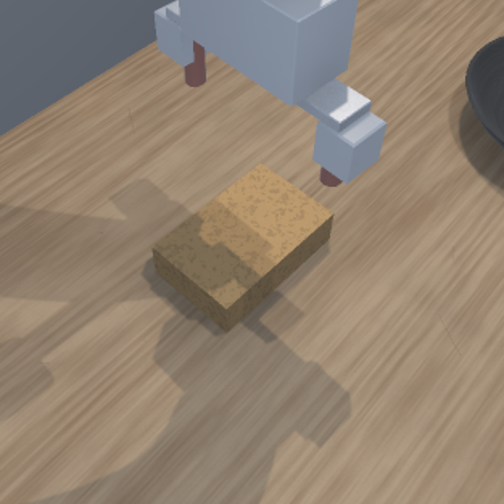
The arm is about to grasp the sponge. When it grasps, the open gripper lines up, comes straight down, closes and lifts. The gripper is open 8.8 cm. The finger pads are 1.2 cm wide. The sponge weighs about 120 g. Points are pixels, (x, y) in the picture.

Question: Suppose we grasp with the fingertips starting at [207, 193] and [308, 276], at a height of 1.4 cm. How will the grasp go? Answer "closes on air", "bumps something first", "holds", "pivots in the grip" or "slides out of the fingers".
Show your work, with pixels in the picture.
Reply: Way in: clear.
The fingers overlap it by 1.2 cm from their tips.
Width at the pads: 6.0 cm
Once gripped, the pads press on it head-on.
Weight: about 120 g
Center of mass: [244, 242], 0.9 cm horizontally from the middle of where it's gripped
The pads can hold that.
Answer: holds
